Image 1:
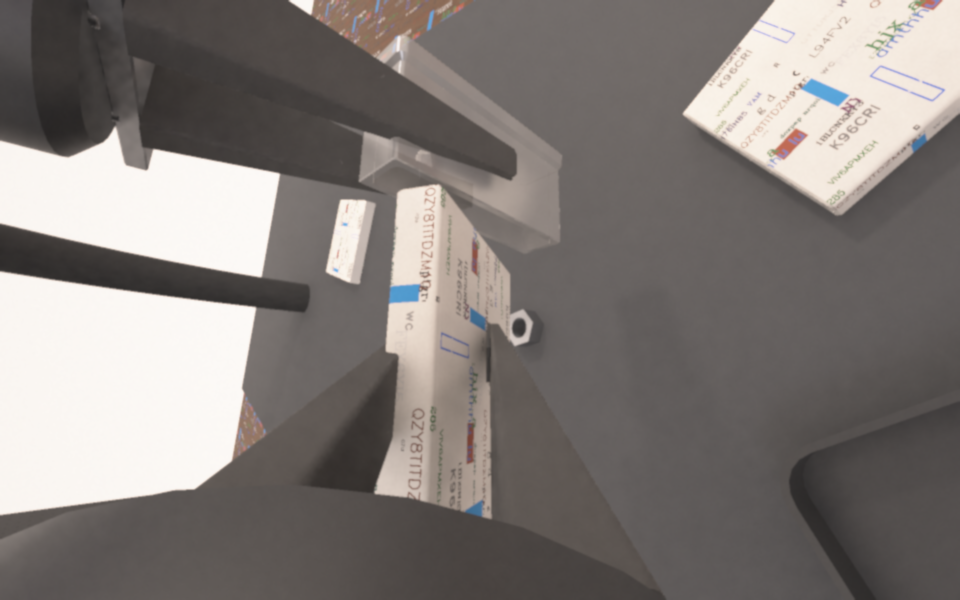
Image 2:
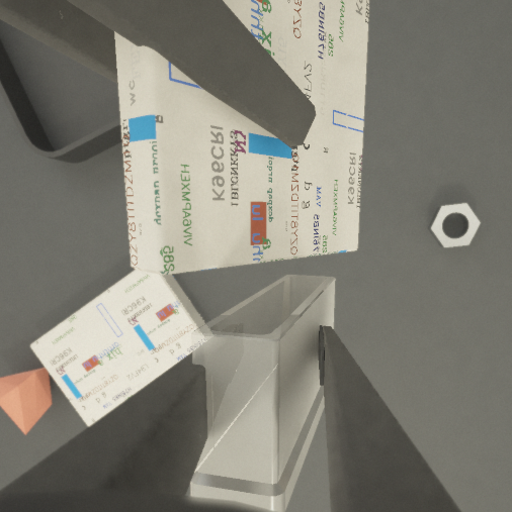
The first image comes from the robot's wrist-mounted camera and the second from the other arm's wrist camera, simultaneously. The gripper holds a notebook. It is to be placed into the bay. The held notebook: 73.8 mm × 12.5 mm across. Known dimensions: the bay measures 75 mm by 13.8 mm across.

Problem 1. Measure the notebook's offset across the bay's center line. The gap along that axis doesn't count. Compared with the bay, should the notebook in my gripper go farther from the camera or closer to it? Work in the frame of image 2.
It should go farther from the camera.

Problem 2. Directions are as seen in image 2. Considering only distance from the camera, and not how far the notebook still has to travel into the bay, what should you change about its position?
Move it farther from the camera

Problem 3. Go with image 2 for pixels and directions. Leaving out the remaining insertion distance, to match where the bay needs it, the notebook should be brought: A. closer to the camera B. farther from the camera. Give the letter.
B

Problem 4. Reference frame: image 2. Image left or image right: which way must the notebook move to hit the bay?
Image right

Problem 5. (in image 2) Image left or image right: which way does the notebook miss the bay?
Image left

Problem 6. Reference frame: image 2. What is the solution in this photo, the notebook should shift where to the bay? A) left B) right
B
